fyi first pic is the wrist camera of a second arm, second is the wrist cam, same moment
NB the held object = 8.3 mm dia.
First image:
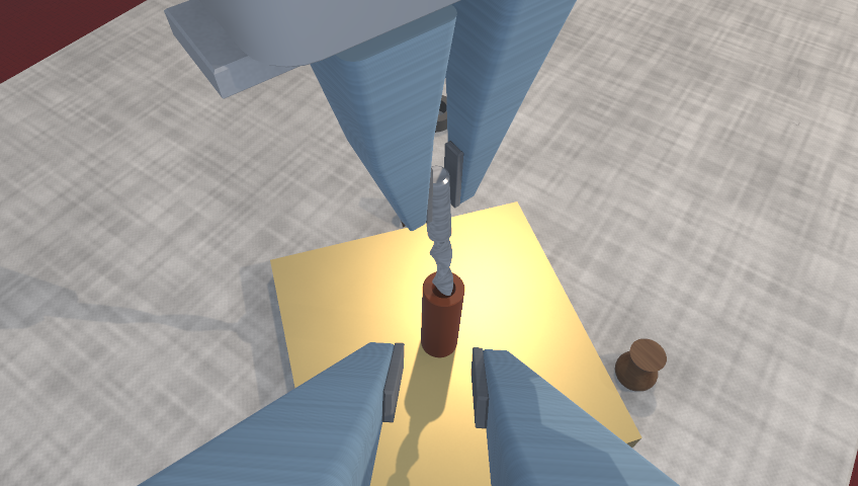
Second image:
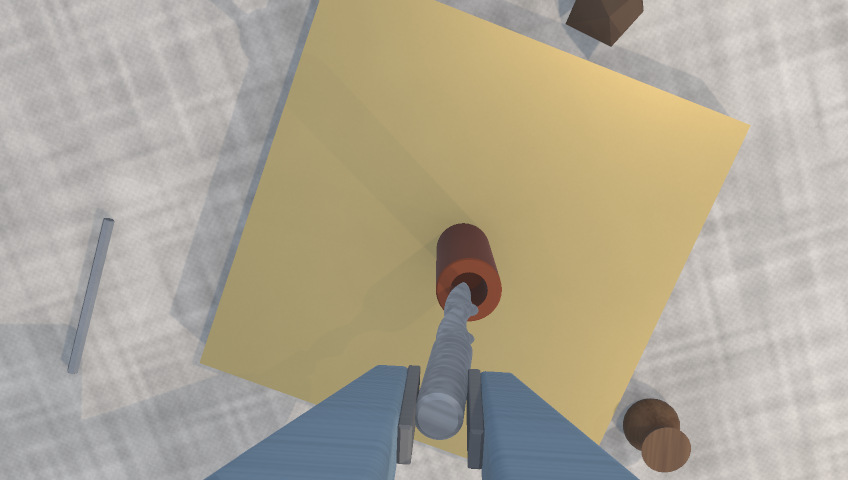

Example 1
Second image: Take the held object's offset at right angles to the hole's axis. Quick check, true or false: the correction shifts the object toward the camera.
True
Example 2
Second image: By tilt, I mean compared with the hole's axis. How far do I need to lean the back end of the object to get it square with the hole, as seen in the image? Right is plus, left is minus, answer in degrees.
5.2°
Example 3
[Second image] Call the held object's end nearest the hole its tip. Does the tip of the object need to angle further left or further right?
Further left
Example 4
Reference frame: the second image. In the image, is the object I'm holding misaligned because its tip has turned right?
Yes
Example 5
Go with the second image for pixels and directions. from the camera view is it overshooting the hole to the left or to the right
to the left
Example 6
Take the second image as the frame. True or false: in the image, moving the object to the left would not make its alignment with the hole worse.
False
